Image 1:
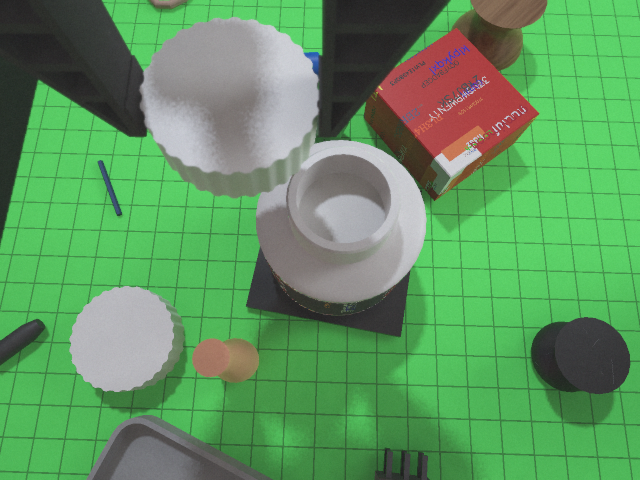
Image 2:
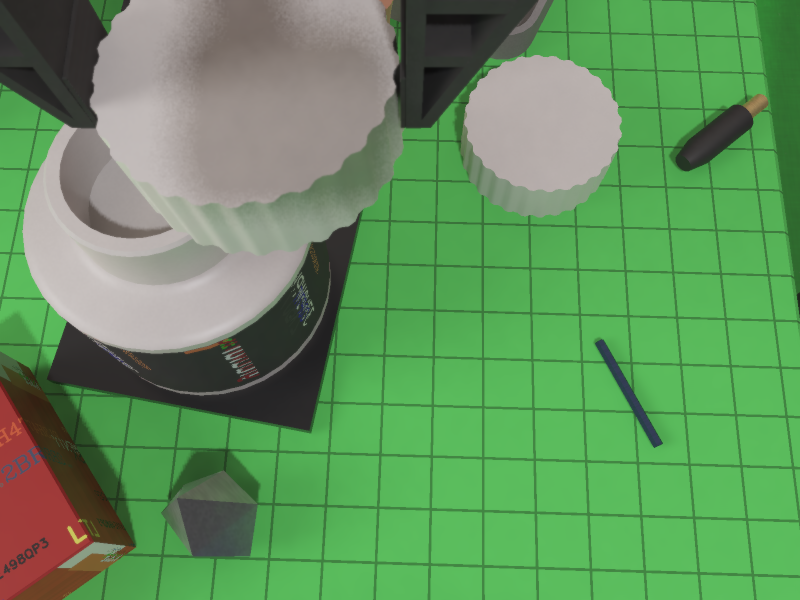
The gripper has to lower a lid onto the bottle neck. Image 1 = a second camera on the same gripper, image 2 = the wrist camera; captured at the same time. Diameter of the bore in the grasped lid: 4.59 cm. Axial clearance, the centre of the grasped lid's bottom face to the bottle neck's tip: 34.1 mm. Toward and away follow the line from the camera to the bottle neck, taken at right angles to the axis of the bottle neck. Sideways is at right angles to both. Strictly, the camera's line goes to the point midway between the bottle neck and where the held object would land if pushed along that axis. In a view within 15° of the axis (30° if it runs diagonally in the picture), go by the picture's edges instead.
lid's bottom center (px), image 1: [237, 124]
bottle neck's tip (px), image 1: [343, 197]
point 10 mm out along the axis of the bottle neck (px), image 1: [345, 187]
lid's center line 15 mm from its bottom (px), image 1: [232, 98]
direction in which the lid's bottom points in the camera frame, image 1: [-0.07, 0.26, 0.96]
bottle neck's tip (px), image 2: [140, 164]
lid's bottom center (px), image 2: [268, 128]
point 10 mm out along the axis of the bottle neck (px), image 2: [125, 141]
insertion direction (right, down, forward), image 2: [0.00, 0.32, 0.95]
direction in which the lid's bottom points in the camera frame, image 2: [0.07, 0.33, 0.94]
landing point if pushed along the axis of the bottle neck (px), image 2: [293, 211]
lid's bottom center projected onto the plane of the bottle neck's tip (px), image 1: [253, 169]
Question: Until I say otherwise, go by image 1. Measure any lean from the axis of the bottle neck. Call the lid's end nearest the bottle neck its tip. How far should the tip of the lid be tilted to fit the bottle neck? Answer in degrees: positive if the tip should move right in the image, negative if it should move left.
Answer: +4°
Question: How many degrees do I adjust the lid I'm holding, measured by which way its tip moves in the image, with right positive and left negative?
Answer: 4°
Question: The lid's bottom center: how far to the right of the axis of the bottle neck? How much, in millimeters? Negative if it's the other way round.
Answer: -33.5
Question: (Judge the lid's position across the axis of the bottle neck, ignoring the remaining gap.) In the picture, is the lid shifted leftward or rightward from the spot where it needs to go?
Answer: It's shifted leftward.
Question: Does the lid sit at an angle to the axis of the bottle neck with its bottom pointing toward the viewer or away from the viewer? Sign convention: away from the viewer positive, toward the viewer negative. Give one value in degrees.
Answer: 1
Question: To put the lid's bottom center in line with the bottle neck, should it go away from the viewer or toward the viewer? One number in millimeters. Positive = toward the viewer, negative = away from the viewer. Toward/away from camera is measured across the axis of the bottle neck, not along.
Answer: 15.8
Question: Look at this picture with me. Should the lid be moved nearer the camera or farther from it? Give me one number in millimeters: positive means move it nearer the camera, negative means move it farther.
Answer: +15.8 mm
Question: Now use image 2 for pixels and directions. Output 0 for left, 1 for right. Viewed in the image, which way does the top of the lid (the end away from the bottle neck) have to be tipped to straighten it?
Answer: 1
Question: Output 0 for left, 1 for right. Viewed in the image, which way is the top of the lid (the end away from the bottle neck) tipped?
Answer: 0
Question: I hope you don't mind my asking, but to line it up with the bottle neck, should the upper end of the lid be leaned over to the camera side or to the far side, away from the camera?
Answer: Camera side
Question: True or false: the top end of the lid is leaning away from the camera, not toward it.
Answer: True
